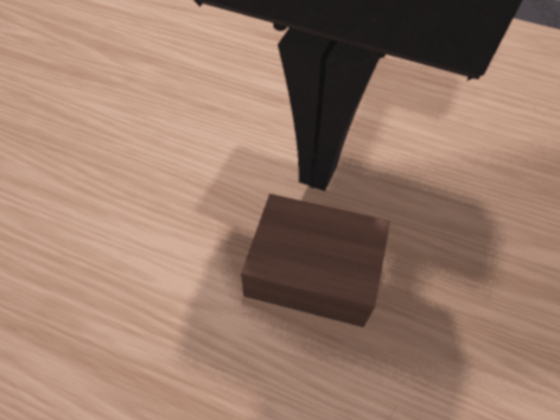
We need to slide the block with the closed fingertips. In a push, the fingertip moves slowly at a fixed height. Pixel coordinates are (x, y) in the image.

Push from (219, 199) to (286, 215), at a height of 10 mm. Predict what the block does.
It slides, and turns clockwise by about 15° (seen from above).
